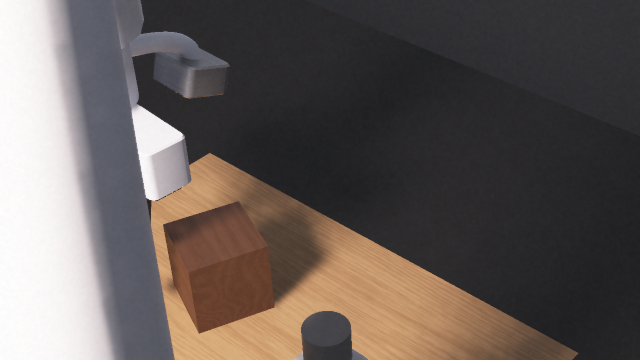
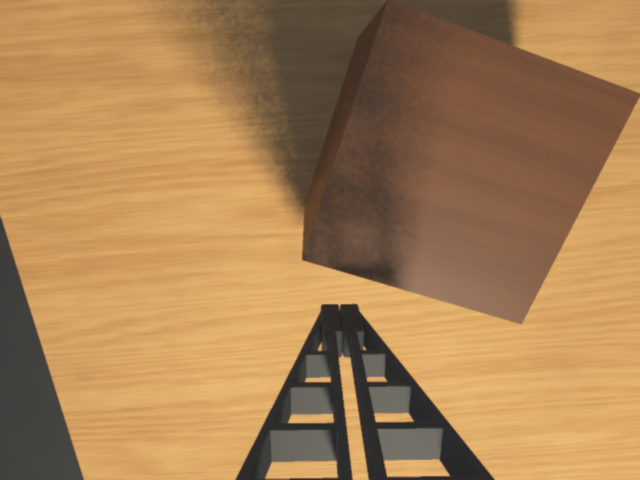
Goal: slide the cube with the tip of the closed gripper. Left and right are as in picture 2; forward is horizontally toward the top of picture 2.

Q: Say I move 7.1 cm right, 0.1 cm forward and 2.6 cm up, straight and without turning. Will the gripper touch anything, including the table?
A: No

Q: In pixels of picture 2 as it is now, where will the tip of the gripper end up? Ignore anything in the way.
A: [585, 353]

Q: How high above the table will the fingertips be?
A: 5.7 cm
